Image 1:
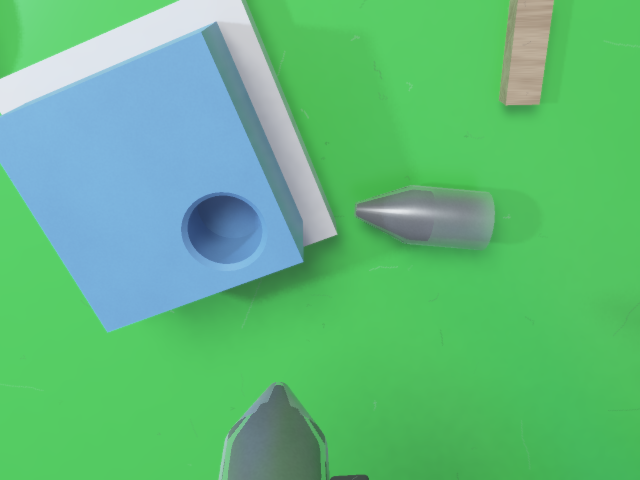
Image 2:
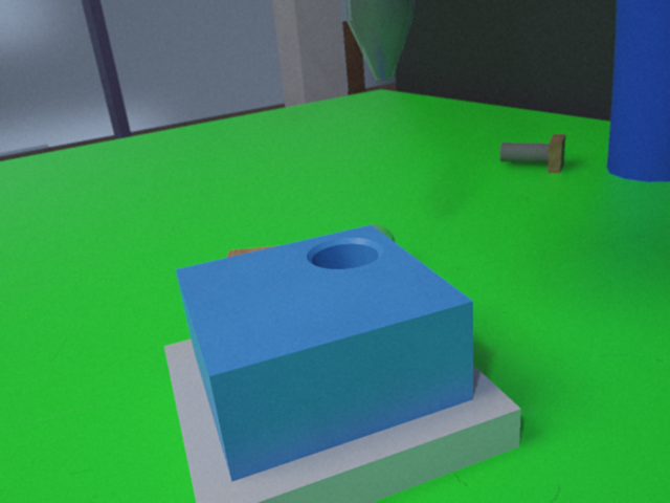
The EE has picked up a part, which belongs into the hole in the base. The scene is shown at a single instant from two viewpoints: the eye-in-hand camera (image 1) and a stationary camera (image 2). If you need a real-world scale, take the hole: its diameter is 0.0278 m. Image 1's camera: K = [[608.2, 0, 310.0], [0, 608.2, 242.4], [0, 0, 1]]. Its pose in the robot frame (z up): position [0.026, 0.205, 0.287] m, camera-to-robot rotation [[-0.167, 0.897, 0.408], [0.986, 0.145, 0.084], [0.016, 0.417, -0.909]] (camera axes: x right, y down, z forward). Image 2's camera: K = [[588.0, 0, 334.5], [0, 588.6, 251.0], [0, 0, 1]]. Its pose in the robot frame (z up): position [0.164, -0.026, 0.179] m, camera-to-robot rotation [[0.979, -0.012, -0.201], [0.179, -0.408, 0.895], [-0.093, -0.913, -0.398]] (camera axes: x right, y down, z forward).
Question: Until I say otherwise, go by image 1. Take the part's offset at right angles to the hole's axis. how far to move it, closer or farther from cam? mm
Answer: closer, 17.4 mm
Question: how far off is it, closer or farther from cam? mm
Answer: farther, 17.4 mm
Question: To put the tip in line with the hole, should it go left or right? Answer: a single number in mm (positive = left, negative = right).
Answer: 25.0
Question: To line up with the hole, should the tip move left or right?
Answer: Left
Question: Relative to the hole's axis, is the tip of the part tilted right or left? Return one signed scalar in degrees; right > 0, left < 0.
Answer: 0
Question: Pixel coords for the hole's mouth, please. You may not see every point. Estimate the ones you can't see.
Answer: (224, 232)
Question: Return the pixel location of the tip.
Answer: (278, 391)
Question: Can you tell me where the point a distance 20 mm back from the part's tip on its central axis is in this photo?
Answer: (276, 440)
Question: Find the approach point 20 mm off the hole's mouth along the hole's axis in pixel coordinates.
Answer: (217, 256)
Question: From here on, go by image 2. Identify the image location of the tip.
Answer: (384, 79)
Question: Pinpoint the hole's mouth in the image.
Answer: (344, 252)
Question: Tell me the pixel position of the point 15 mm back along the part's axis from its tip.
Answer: (381, 40)
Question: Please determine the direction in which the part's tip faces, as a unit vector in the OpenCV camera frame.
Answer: [0.09, 0.91, 0.40]
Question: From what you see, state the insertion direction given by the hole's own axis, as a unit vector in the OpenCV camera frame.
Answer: [0.09, 0.91, 0.40]
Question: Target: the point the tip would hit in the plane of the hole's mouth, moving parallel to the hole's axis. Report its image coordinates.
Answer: (392, 229)
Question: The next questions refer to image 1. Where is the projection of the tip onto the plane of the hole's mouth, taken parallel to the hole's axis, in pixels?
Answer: (284, 283)
